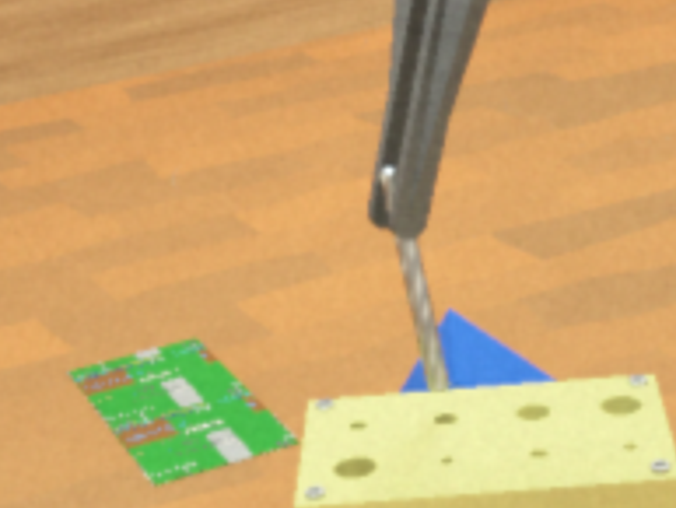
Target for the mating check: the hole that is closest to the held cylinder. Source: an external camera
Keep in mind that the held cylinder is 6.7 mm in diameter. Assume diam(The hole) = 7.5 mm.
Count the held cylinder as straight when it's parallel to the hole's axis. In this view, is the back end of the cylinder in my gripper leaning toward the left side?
Yes
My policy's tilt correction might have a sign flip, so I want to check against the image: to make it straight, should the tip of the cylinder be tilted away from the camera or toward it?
The tip should be tilted away from the camera.
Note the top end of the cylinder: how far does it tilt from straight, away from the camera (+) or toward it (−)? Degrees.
7°
